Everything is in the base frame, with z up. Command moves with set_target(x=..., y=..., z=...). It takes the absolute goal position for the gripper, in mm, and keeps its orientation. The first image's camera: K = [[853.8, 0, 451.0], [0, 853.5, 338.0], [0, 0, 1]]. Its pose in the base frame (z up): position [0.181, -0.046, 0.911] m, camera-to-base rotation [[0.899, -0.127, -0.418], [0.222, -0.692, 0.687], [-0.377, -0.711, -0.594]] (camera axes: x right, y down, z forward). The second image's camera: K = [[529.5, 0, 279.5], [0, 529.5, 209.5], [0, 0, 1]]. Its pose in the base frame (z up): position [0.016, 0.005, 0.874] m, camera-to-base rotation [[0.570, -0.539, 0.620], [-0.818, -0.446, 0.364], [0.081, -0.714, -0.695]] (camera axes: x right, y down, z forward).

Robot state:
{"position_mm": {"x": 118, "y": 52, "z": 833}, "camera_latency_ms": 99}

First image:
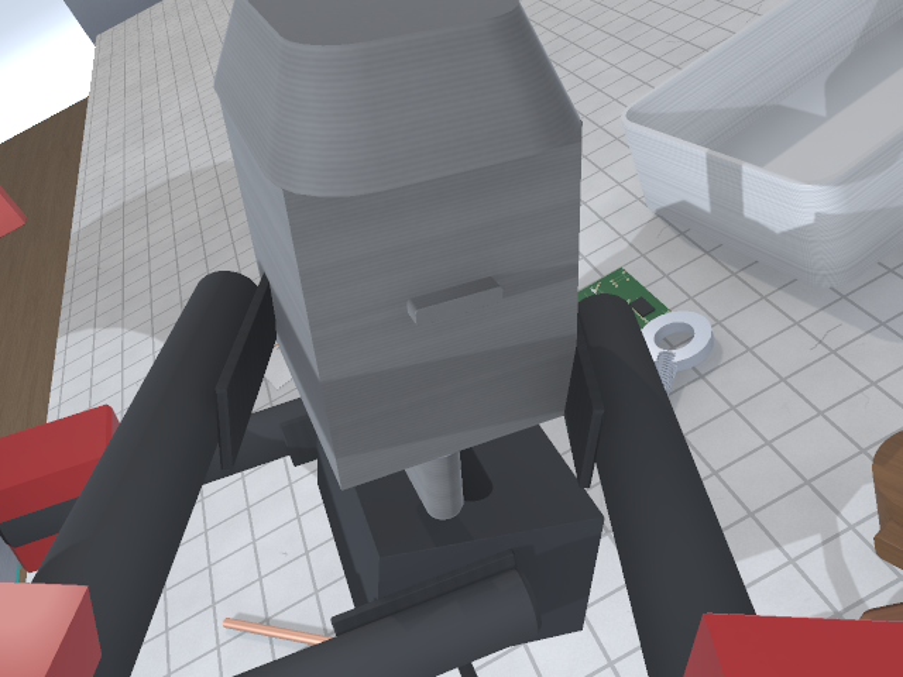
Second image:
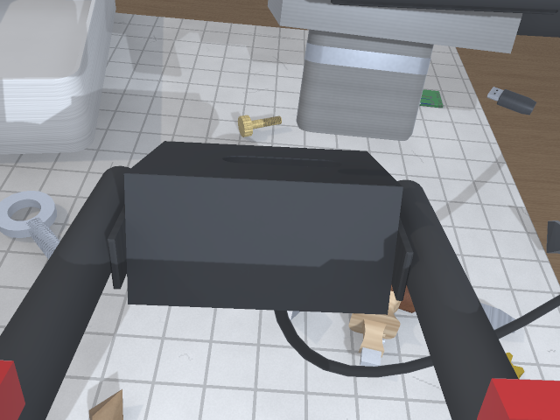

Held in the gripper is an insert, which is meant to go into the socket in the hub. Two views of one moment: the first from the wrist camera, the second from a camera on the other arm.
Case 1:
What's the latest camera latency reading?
99 ms
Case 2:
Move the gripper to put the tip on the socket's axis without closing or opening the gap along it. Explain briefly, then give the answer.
Now at {"x": 118, "y": 52, "z": 833}
Move by {"x": -1, "y": 18, "z": -6}
x: 118 - 1 = 117
y: 52 + 18 = 70
z: 833 - 6 = 827
=> set_target(x=117, y=70, z=827)
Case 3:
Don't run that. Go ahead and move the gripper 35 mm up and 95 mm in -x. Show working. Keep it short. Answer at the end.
Now at {"x": 118, "y": 52, "z": 833}
Move by {"x": -95, "y": 0, "z": 35}
x: 118 - 95 = 23
y: 52 + 0 = 52
z: 833 + 35 = 868
=> set_target(x=23, y=52, z=868)
